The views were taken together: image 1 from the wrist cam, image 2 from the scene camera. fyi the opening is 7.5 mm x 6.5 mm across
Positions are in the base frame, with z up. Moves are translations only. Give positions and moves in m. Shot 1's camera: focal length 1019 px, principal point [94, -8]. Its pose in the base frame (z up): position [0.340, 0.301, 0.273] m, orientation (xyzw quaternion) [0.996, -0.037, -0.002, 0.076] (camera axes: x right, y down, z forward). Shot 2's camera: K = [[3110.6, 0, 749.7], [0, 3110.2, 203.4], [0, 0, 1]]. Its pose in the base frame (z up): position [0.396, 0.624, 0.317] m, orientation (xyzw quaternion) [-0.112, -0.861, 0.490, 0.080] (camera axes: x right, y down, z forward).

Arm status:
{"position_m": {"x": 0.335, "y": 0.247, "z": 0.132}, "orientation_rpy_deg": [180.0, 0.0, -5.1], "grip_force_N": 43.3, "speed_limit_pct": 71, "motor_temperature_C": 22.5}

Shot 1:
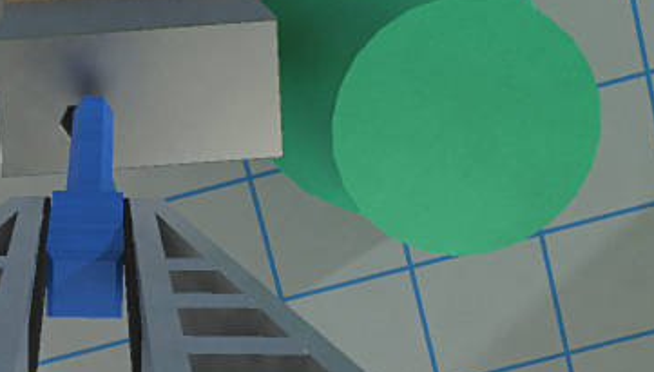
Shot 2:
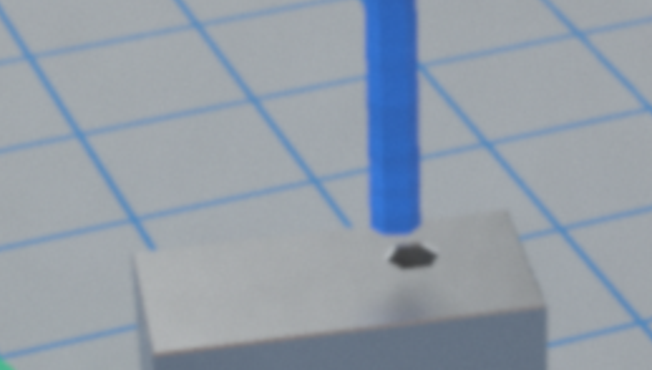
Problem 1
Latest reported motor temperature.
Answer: 22.5 C
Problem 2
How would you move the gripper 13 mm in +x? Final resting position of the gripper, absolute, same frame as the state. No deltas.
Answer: {"x": 0.348, "y": 0.247, "z": 0.132}
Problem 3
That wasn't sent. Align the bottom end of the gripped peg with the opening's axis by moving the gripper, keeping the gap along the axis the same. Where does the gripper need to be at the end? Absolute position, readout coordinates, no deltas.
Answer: {"x": 0.332, "y": 0.243, "z": 0.132}
